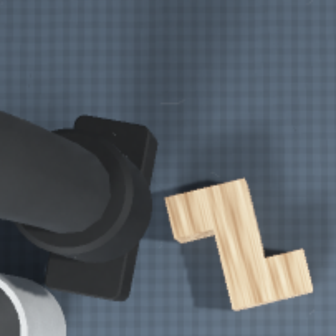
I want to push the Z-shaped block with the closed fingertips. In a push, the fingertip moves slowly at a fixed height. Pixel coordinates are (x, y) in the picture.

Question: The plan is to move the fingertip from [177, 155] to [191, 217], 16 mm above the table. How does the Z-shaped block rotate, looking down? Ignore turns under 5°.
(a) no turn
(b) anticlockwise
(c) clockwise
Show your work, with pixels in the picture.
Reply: In the picture, it goes mostly down.
The center of mass is at [240, 246].
The push's line passes left of the center of mass.
Pushing down, left of the center of mass, turns it counterclockwise.
Answer: b
